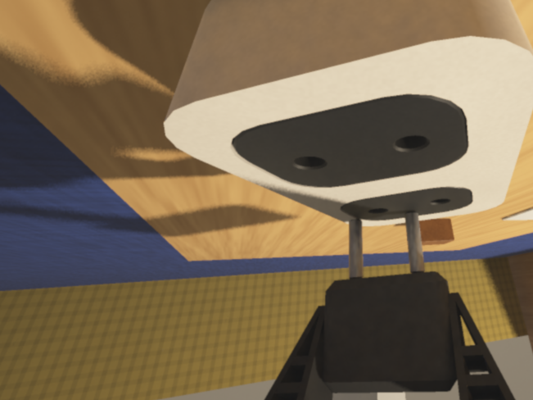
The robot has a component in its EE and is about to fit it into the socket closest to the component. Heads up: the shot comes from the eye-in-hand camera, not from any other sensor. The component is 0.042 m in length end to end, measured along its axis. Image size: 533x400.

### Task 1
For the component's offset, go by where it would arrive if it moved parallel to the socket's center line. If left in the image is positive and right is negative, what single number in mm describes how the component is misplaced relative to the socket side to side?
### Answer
+8.3 mm

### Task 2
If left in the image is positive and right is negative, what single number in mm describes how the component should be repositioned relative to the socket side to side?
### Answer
-8.3 mm

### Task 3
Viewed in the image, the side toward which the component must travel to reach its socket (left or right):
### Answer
Right

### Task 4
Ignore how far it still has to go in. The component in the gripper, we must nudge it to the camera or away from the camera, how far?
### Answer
To the camera, 9.3 mm.

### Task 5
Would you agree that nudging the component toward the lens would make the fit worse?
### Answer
No

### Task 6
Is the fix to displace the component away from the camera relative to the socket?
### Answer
No
